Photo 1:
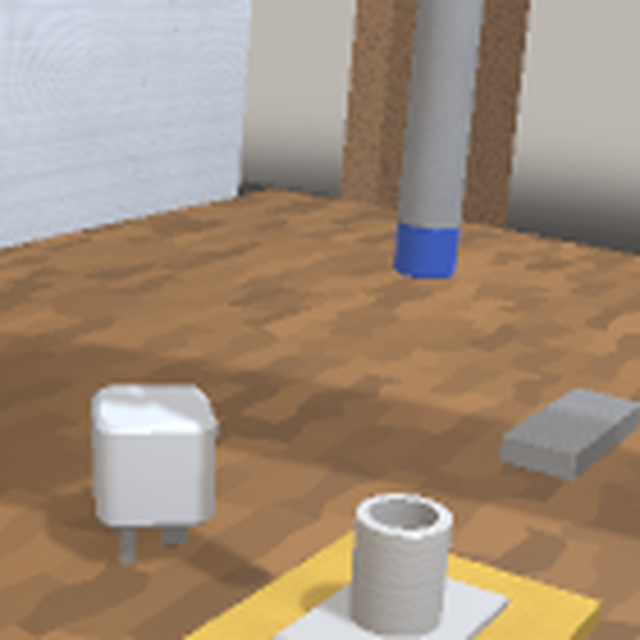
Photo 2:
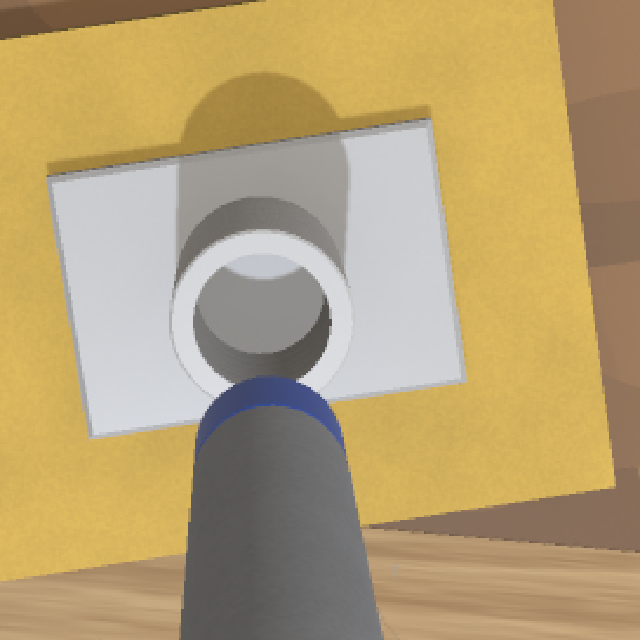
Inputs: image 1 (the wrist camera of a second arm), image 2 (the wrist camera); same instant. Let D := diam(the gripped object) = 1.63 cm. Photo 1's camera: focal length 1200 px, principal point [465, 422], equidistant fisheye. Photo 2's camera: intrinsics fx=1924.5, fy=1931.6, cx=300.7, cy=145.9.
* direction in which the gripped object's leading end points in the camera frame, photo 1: [-0.10, 0.93, 0.34]
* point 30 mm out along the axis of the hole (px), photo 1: [413, 412]
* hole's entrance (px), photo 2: [262, 322]
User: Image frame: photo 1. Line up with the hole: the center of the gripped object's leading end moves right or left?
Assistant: right
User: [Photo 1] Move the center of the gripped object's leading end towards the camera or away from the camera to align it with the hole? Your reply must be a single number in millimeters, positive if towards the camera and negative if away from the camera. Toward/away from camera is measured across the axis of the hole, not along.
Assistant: 0.5
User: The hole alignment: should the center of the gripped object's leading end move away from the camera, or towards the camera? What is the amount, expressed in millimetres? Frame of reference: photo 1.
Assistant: 0.5 mm towards
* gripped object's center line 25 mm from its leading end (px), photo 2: [273, 517]
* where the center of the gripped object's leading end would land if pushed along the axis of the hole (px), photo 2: [262, 316]
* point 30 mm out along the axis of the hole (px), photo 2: [264, 371]
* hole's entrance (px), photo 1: [404, 513]
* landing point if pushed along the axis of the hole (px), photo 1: [401, 512]
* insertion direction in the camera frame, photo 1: [-0.10, 0.93, 0.34]
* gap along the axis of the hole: 68.5 mm
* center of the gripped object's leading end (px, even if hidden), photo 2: [269, 446]
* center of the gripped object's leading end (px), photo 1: [423, 273]
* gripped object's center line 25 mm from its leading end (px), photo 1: [433, 178]
